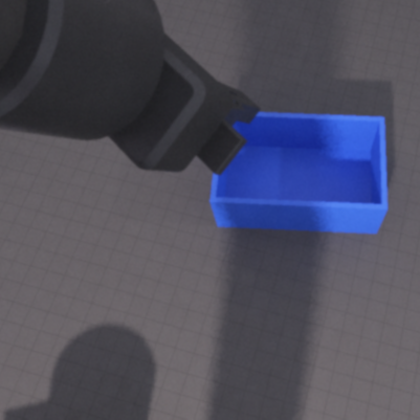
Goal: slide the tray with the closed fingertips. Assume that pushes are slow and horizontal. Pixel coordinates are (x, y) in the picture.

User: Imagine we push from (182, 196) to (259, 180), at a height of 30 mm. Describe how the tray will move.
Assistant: It slides along with almost no turn.

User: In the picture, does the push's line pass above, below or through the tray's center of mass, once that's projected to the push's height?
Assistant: Through it

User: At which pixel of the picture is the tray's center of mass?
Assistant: (299, 176)

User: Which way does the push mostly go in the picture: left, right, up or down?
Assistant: right
